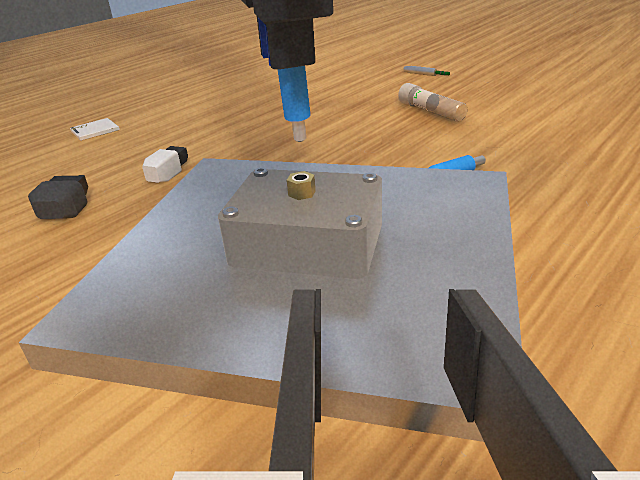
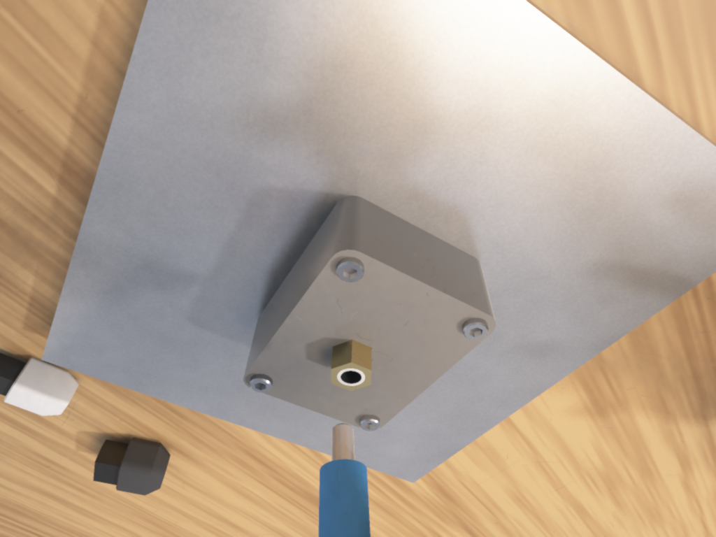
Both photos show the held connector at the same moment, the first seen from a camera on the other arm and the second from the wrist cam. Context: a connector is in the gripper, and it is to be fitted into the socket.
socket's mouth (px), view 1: [300, 177]
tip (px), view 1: [300, 139]
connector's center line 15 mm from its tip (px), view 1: [296, 106]
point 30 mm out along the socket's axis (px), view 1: [294, 111]
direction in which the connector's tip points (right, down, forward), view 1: [0.09, 0.79, 0.60]
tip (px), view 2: [342, 427]
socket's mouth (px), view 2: [351, 377]
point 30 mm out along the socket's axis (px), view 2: [346, 482]
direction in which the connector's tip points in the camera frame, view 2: [-0.04, -0.68, 0.73]
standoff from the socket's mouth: 16.8 mm
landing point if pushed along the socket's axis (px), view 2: [345, 372]
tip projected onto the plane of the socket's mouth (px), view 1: [303, 175]
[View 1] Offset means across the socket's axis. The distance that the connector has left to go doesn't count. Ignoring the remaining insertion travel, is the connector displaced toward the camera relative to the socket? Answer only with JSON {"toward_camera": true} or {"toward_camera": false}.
{"toward_camera": false}
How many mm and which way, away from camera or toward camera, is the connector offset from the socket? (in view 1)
1.9 mm away from the camera.
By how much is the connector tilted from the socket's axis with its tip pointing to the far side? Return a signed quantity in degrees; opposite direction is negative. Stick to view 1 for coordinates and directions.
+4
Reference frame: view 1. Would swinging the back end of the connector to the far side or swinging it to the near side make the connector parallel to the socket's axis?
far side
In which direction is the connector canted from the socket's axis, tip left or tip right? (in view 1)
right
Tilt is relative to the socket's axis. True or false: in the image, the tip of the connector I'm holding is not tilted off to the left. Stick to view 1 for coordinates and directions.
True
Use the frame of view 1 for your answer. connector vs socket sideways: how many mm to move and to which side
1.5 mm, left
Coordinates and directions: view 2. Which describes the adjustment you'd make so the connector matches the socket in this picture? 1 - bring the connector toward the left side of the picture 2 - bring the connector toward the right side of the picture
2
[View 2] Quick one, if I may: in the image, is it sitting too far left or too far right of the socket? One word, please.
left
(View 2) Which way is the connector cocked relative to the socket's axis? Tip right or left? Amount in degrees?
left, 4 degrees
